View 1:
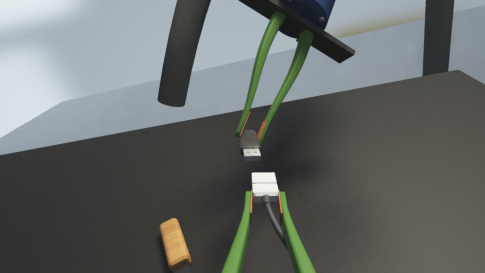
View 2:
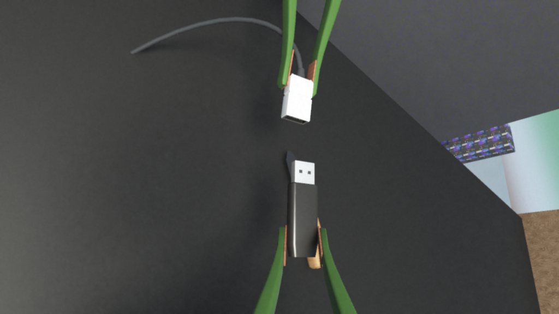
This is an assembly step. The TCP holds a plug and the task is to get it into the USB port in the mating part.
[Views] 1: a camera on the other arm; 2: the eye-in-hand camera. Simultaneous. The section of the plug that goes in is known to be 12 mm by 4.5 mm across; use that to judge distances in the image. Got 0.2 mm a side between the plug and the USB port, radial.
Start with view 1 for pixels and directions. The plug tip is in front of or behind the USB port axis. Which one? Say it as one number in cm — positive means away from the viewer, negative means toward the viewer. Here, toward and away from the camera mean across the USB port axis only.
-0.4

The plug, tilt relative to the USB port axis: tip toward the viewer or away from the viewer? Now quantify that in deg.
Away, 3°

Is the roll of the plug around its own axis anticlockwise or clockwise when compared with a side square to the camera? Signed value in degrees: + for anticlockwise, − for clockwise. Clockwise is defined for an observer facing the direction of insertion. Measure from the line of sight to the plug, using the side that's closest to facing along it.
12

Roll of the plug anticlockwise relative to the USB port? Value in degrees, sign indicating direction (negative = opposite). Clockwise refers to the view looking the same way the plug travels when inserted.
1

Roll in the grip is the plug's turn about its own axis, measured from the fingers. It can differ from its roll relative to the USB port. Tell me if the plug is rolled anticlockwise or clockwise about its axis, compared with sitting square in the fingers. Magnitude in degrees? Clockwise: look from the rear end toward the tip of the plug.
Clockwise, 29°

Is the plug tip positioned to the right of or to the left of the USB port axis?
Left

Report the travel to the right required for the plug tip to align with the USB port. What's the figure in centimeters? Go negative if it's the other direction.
0.6
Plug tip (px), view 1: (252, 158)
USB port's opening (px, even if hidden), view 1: (263, 177)
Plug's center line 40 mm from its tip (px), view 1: (247, 137)
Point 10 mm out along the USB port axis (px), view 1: (262, 170)
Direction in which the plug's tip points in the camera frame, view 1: [0.08, 0.38, -0.92]
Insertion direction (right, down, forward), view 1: [0.00, 0.34, -0.94]
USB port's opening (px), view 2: (295, 119)
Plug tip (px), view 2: (302, 162)
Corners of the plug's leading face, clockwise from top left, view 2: (291, 161), (295, 160), (314, 163), (310, 164)
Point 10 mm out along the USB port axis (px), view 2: (293, 136)
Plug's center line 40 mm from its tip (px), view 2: (302, 238)
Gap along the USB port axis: 2.4 cm
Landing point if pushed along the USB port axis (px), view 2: (307, 121)
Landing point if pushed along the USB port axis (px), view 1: (253, 173)
